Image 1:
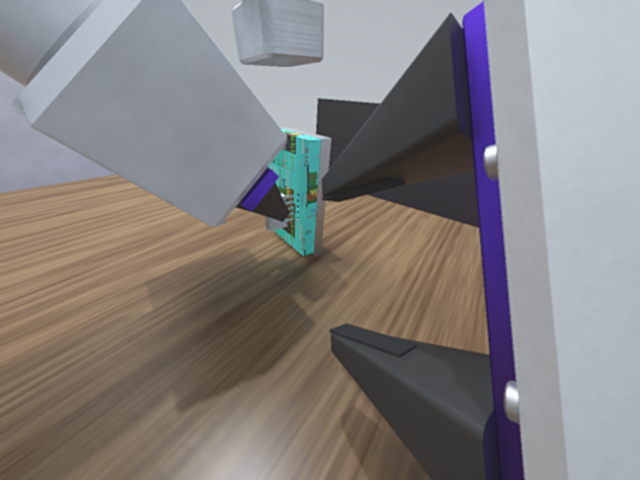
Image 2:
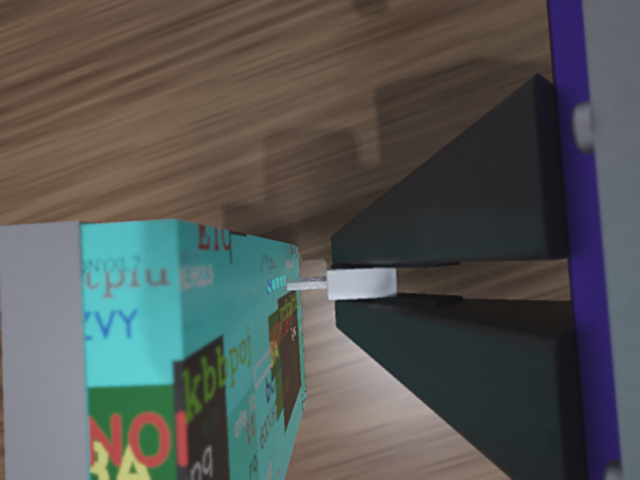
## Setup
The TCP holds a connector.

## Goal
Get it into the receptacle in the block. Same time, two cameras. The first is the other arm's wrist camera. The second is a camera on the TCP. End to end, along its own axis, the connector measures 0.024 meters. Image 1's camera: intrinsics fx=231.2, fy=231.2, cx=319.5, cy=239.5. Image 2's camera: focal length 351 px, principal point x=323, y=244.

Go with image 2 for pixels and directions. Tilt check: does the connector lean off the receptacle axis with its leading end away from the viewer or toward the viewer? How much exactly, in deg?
0.0°
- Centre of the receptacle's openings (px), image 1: x=297, y=207
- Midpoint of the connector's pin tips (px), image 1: x=293, y=207
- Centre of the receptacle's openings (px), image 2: x=277, y=283
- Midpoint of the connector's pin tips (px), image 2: x=294, y=283
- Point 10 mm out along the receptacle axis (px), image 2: x=316, y=281
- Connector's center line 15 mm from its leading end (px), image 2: x=353, y=279
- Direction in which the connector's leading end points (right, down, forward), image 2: [-1.00, 0.06, 0.06]
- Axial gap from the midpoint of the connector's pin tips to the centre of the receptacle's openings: 0.43 cm
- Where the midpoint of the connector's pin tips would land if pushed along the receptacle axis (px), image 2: x=277, y=283
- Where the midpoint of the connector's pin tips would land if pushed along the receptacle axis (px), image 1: x=297, y=206
